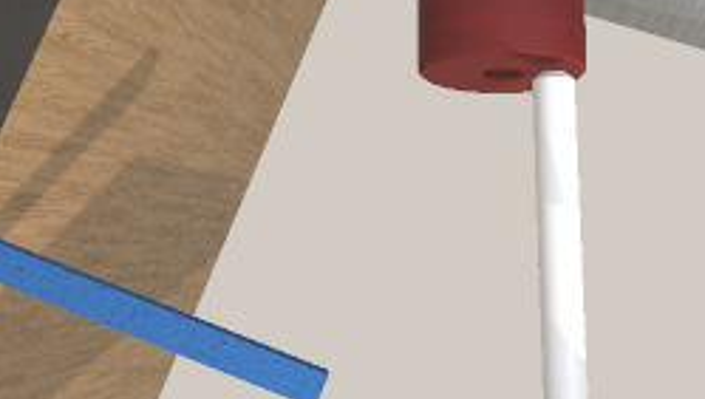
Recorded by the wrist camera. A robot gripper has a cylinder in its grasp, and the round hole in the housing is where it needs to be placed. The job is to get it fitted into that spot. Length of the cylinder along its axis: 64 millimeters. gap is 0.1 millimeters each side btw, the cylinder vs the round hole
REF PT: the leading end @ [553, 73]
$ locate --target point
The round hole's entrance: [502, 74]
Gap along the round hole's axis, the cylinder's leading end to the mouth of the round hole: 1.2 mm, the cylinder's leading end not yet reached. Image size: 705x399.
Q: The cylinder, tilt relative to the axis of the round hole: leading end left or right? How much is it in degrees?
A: 1° left
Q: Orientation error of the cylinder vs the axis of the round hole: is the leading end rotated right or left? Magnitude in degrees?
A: 1° left
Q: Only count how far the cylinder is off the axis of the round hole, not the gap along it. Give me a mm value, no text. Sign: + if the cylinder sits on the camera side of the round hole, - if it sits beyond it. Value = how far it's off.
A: 4.9
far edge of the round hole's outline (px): [502, 79]
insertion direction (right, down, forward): [-0.01, -0.97, 0.22]
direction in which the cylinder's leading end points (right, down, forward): [-0.03, -0.98, 0.18]
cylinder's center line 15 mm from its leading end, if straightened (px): [555, 225]
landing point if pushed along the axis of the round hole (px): [552, 61]
